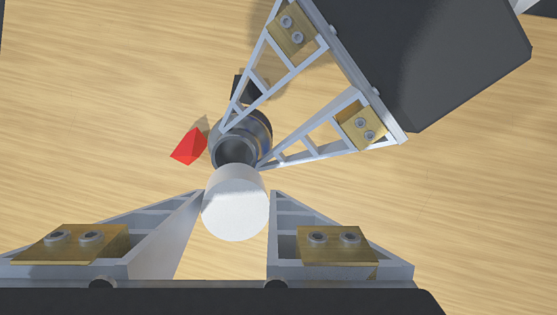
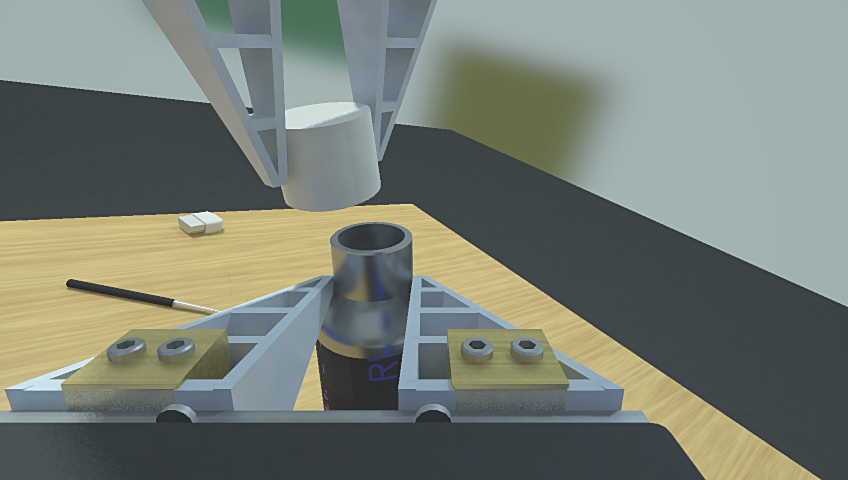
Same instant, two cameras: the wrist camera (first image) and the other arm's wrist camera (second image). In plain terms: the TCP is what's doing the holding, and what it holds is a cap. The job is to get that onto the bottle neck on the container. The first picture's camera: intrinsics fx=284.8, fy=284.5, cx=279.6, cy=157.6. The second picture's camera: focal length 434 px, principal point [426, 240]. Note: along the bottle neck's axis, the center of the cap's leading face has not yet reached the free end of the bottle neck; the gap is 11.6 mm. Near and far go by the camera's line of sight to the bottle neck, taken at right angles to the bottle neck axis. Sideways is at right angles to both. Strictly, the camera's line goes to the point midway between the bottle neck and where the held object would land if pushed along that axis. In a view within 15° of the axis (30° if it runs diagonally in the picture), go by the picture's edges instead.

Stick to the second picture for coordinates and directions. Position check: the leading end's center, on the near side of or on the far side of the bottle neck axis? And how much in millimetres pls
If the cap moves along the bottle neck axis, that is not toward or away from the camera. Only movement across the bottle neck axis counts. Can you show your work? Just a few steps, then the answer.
The second picture: leading end at [333, 191], bottle neck at [371, 236]
The first picture: leading end at [236, 190], bottle neck at [234, 157]
Let g be the gap along the axis, d the offset away from the second picture's camera, and s the offset to the right in the second picture
s ≈ -10.0 mm
In the second picture it looks 13.9 mm out along the axis: 0.92 g + 0.39 d + 0.02 s = 13.9
In the first picture it looks 13.8 mm out along the axis: 0.3 g + 0.93 d - 0.22 s = 13.8
Solving: g = 11.6 mm, d = 8.7 mm
Answer: far side, 8.7 mm
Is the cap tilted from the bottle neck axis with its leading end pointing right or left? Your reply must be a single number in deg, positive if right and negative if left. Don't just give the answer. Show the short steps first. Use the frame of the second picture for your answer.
Leading end at [333, 191]
20 mm back along its center line: [320, 123]
If it were straight, that would be at [327, 122]
The difference has a component of 7.1 px left
At about 3.71 px/mm, that's 7.1 / 3.71 = 1.9 mm
Its back end leans asin(1.9 / 20) = 5° that way, so its leading end points right
Answer: 5
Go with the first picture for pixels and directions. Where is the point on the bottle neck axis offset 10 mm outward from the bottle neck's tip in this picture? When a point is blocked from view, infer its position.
[231, 163]
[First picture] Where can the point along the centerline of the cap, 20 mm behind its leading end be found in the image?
[236, 208]
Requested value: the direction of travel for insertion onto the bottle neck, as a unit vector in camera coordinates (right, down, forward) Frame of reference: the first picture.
[-0.02, -0.27, 0.96]
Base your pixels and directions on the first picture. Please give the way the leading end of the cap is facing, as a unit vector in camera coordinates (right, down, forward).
[-0.15, -0.27, 0.95]
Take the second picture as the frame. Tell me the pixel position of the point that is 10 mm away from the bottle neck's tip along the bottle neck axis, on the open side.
[369, 203]
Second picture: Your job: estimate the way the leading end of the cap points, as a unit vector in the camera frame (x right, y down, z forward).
[0.08, 0.86, 0.50]
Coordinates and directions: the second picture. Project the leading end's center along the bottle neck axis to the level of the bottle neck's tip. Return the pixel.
[336, 227]
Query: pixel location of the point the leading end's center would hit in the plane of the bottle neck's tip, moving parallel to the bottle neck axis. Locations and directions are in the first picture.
[238, 181]
